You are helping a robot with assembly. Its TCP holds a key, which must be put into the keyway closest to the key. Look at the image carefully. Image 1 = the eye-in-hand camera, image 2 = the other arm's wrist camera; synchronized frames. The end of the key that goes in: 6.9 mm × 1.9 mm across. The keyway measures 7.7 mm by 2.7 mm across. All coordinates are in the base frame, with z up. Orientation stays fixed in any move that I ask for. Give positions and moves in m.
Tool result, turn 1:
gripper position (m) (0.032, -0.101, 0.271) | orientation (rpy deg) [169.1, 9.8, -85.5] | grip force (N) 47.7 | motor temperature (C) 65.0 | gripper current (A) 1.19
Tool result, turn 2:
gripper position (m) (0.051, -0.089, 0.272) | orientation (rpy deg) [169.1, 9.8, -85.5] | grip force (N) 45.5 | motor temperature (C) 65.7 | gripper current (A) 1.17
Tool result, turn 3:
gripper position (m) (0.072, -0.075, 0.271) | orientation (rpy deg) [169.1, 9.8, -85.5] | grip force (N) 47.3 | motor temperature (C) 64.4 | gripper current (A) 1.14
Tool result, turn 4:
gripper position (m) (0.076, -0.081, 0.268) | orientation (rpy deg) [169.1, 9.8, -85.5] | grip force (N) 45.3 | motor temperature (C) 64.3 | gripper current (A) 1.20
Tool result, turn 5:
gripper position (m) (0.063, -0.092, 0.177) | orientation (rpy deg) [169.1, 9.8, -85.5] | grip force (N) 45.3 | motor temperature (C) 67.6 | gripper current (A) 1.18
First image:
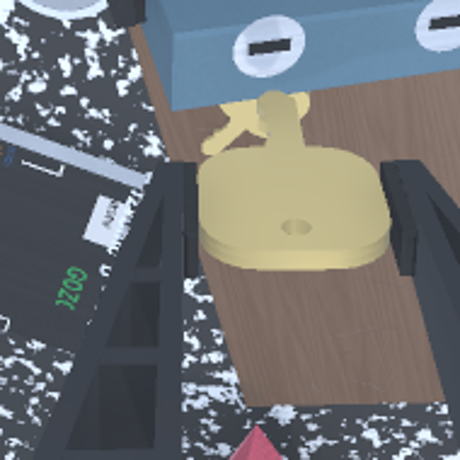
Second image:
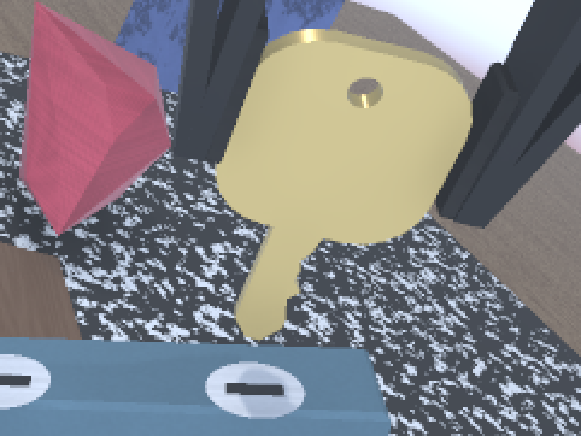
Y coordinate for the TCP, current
-0.092 m
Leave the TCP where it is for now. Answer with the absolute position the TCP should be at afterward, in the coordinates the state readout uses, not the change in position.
(0.063, -0.092, 0.177)
